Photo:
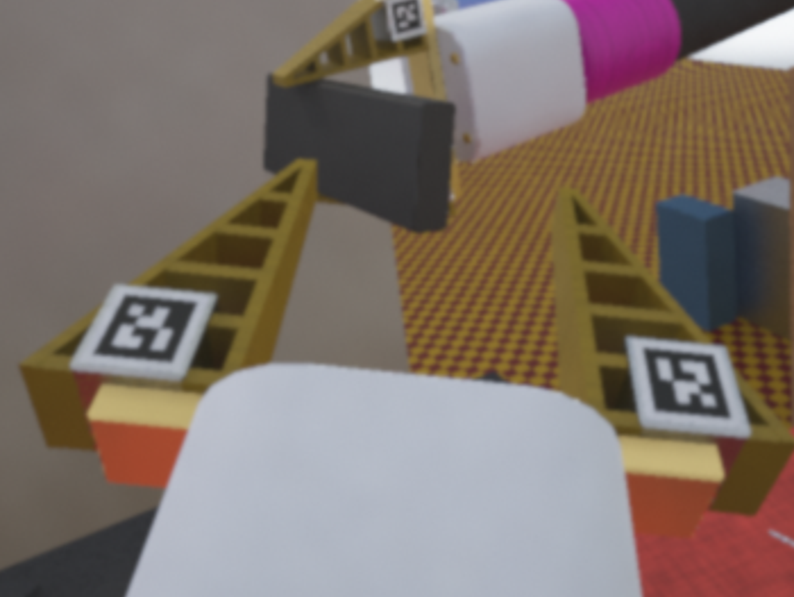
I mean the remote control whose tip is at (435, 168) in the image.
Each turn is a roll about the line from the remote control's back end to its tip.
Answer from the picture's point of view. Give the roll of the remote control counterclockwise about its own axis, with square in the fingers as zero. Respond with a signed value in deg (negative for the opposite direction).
-15.7
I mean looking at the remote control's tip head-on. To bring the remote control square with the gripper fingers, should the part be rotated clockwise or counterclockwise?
counterclockwise
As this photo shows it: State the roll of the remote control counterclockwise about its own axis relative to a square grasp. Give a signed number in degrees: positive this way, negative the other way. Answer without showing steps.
-15.7
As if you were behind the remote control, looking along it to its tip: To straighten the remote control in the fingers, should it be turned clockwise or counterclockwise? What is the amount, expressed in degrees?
clockwise, 15.7°
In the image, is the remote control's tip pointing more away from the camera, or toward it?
toward
